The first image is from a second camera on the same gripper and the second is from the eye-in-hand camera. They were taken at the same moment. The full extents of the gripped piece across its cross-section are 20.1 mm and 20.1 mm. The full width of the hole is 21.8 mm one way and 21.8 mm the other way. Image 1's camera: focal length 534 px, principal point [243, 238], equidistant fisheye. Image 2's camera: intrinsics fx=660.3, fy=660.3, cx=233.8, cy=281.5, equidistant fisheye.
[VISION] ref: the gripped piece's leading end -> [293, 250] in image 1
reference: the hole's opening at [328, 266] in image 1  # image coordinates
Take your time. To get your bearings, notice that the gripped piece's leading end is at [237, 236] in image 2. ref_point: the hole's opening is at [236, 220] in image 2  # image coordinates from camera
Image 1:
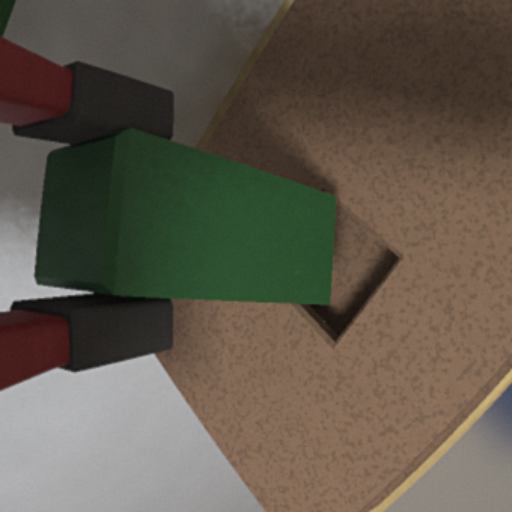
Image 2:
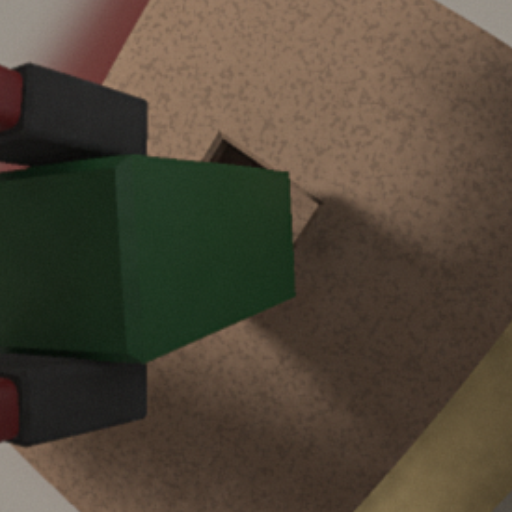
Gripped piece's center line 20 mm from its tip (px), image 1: [223, 238]
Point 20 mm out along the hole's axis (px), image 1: [268, 258]
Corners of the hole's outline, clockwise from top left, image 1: [323, 193], [397, 257], [332, 342], [269, 274]
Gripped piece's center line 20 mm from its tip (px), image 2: [182, 243]
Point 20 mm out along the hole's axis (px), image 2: [185, 225]
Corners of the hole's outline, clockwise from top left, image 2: [220, 137], [317, 204], [251, 304], [162, 235]
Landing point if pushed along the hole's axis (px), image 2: [255, 233]
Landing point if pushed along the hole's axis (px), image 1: [314, 254]
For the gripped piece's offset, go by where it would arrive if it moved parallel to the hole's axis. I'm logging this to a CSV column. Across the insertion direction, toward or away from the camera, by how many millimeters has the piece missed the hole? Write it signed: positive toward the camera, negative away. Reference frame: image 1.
-3.8
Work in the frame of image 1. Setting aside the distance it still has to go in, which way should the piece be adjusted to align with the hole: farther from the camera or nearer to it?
Nearer
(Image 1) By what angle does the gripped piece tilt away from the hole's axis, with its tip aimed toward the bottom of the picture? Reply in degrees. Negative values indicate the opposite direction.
0
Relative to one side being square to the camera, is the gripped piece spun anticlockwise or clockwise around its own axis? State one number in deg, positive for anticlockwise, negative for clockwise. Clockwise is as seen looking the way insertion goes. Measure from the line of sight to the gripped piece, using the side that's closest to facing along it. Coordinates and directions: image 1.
8
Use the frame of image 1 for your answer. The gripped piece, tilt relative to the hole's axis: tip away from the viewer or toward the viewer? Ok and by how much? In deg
0°
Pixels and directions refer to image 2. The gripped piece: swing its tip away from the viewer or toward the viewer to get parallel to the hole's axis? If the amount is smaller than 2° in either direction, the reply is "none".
none
